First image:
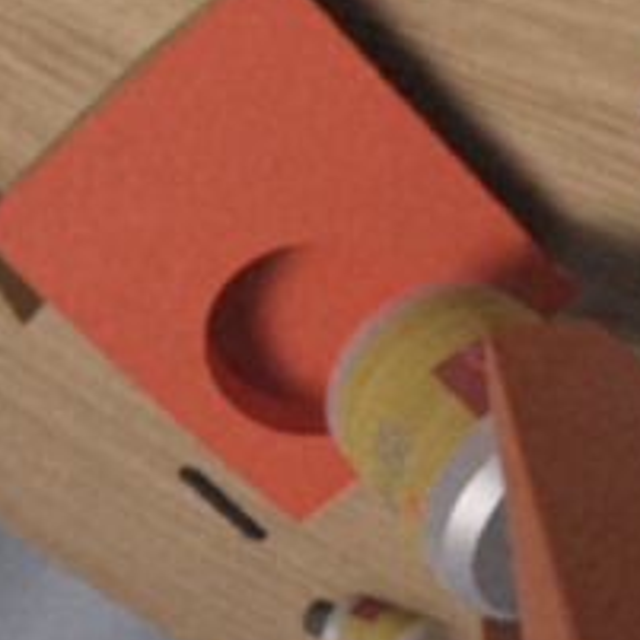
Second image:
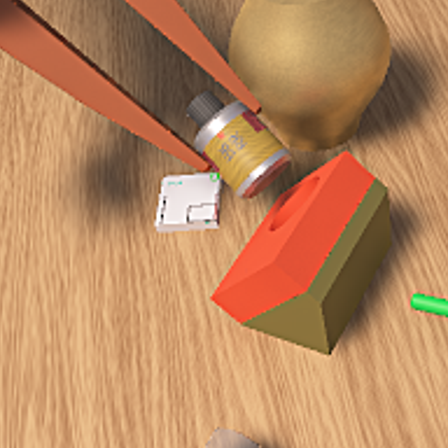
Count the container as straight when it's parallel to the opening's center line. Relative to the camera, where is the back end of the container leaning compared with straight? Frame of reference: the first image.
Away from the camera
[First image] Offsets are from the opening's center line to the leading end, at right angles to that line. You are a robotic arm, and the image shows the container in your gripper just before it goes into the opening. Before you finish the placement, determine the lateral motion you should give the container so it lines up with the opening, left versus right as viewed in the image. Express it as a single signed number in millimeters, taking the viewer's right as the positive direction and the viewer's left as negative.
-12.8 mm
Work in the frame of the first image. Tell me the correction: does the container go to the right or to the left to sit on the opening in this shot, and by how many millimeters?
To the left, 12.8 millimeters
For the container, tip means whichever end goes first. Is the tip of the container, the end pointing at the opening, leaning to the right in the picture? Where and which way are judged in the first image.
No
